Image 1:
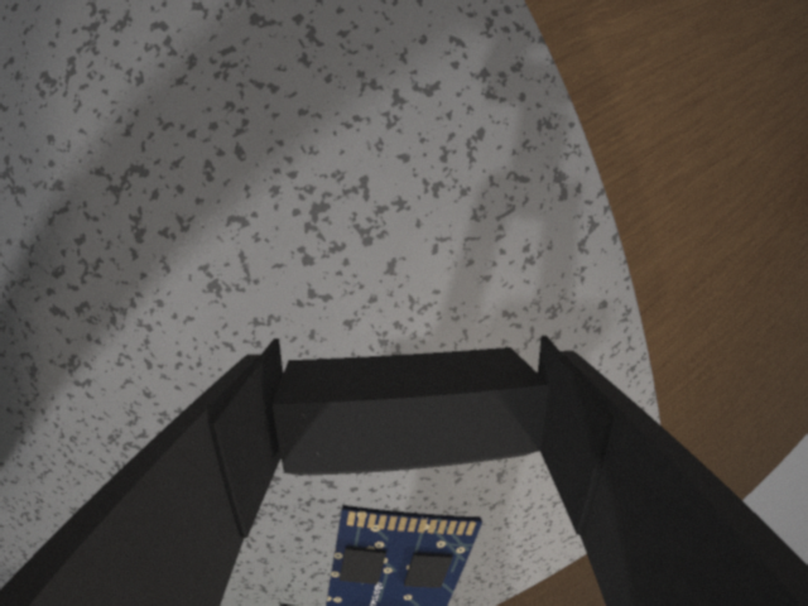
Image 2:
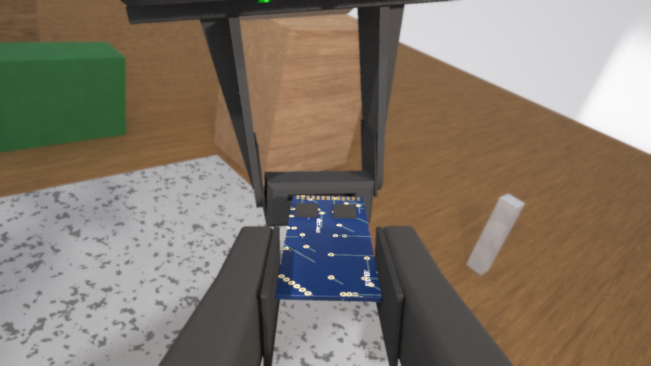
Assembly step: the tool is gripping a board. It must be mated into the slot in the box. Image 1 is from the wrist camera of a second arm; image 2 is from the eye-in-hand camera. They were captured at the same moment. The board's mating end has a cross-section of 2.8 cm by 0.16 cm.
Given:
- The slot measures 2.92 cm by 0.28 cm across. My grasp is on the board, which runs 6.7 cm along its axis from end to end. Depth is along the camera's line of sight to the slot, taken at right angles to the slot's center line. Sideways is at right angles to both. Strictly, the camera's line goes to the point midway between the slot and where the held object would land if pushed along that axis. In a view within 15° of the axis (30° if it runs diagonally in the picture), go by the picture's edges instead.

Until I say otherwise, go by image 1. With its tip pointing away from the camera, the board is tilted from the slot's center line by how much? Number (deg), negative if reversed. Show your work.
Tip at [414, 514]
20 mm back along its center line: [395, 578]
If it were straight, that would be at [414, 578]
The difference has a component of 1.2 px towards the camera
At about 3.27 px/mm, that's 1.2 / 3.27 = 0.4 mm
Its rear end leans asin(0.4 / 20) = 1° that way, so its tip points away from the camera
=> 1

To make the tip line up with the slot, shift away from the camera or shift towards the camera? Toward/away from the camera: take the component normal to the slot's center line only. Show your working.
Image 1: tip at [414, 514], slot at [411, 457]
Image 2: tip at [328, 197], slot at [322, 197]
Let g be the gap along the axis, d the offset away from image 1's camera, and s the offset to the right in image 1
s ≈ 0.4 mm
In image 1 it looks 11.5 mm out along the axis: 0.83 g - 0.56 d = 11.5
In image 2 it looks 1.1 mm out along the axis: 0.44 g + 0.84 d + 0.33 s = 1.1
Solving: g = 10.8 mm, d = -4.5 mm
=> Away

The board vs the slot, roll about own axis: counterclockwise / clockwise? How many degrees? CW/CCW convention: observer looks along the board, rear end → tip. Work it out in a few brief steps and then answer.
Across its tip, its midline runs from [342, 506] to [482, 518]
Matched to the slot, that would run from [342, 508] to [481, 517]
So it's rolled about 2° counterclockwise
=> Counterclockwise, 2°

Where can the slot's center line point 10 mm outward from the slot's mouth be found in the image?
[412, 497]

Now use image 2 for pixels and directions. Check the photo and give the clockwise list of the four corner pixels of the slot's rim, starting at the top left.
[288, 195], [355, 193], [354, 199], [288, 201]

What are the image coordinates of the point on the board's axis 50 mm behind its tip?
[328, 263]

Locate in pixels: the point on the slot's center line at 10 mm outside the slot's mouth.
[327, 207]

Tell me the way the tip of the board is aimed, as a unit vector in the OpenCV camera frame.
[0.00, -0.36, 0.93]

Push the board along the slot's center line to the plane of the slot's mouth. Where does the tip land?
[322, 187]

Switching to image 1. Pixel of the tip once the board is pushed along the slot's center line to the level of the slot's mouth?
[413, 470]
